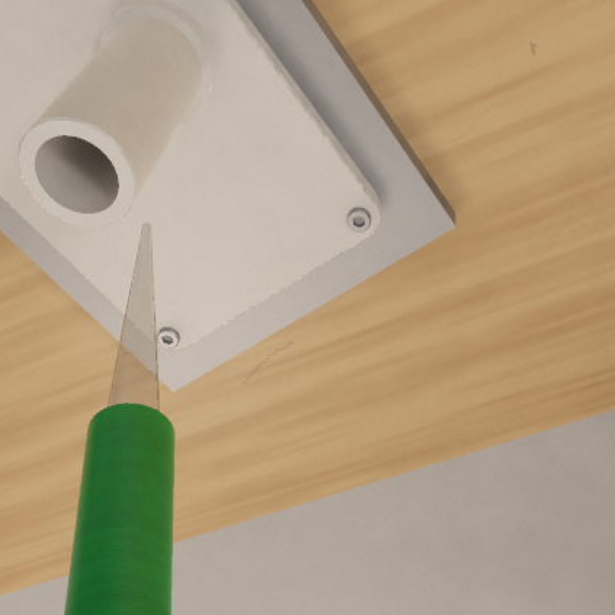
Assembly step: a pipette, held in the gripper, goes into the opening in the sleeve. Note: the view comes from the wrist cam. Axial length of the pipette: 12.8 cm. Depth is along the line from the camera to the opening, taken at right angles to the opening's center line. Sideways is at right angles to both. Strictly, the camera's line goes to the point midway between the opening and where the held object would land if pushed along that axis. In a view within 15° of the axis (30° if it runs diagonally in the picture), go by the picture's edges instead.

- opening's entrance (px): [77, 175]
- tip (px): [147, 226]
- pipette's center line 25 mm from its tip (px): [140, 310]
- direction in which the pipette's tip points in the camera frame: [-0.20, -0.69, 0.69]
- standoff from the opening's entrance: 2.3 mm
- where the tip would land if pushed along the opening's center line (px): [150, 219]
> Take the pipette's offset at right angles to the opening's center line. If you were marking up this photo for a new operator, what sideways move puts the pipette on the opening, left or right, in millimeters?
Left, 12.9 mm
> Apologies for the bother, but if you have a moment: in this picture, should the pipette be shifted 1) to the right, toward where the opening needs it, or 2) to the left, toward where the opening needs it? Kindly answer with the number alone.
2
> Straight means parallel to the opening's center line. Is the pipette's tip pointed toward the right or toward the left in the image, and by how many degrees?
Toward the left, 10°
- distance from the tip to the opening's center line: 13.0 mm
